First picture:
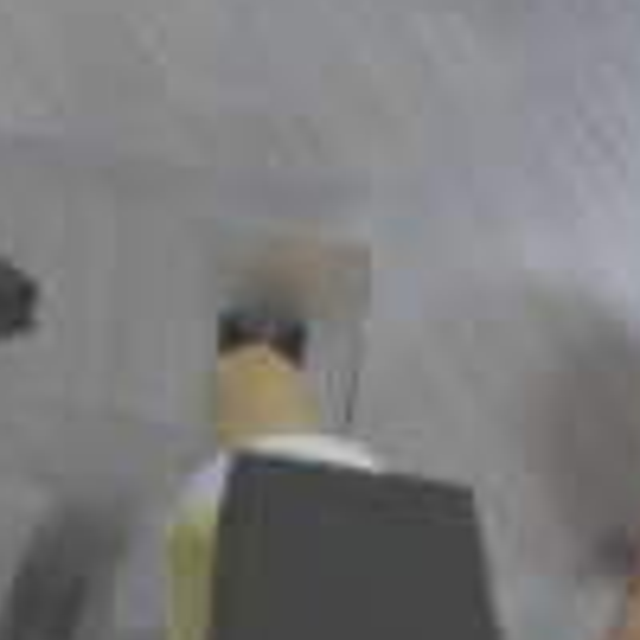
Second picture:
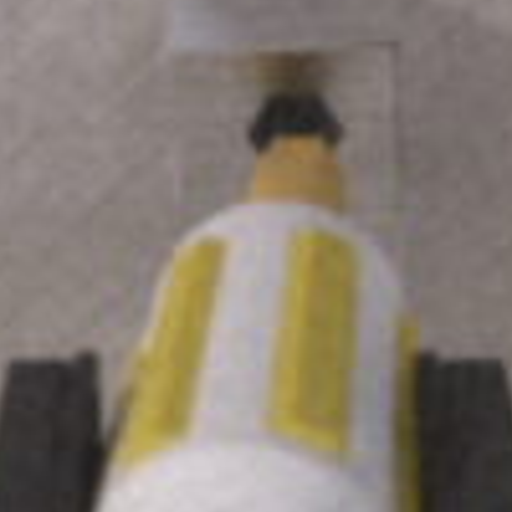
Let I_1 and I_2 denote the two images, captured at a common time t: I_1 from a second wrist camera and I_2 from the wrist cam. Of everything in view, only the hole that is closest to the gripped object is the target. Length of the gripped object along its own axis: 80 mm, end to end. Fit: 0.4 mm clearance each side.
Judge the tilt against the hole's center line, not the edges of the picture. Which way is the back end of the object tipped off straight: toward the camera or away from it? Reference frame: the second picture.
The back end is tipped toward the camera.
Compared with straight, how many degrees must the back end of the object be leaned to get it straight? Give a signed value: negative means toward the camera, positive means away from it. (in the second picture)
+11°
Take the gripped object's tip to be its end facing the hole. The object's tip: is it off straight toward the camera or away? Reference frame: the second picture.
Away, by 11°.
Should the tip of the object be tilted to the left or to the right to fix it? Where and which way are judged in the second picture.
The tip should be tilted to the left.
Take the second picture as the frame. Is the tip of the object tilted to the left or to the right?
The tip is tilted to the right.
